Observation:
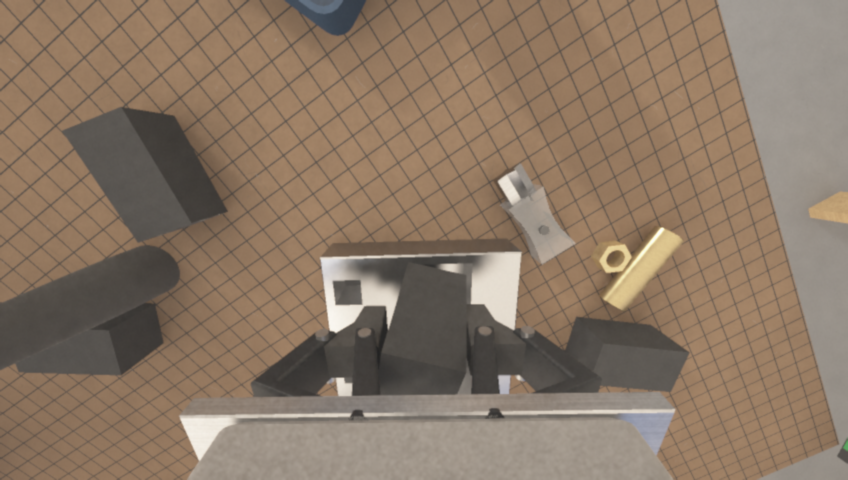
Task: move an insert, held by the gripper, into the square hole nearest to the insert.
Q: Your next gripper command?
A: Tilt the insert's tail end 11.8 degrees to the right and 12.0 degrees nearer to the camera, pivoting on its tip. Roll it 11.7 degrees anticlockwise, as seen from its tail end. Shift the insert 6 mm to the right and 4 mm further from the camera. Then guide it straight in.
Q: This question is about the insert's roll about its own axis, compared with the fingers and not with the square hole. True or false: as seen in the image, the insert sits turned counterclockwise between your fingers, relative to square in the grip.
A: False
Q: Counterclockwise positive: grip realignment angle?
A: +10.9°
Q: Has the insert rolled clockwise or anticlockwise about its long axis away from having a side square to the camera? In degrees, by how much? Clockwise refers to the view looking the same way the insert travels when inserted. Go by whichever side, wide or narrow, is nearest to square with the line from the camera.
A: Clockwise, 4.2 degrees
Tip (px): x=431, y=290
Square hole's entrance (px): x=444, y=289
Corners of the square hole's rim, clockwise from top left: x=416, y=264, x=472, y=263, x=470, y=313, x=417, y=314
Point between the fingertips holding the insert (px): x=424, y=318
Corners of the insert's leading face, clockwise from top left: x=408, y=262, x=466, y=274, x=452, y=316, x=400, y=304
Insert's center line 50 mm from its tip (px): x=417, y=384
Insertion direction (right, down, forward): [-0.03, -0.29, 0.96]
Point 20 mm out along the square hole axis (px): x=449, y=309
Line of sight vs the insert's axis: 40.4 degrees
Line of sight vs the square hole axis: 26.9 degrees
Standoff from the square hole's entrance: 5 mm
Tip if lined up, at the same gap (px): x=445, y=294
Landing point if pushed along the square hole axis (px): x=430, y=285
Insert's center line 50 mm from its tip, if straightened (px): x=441, y=358
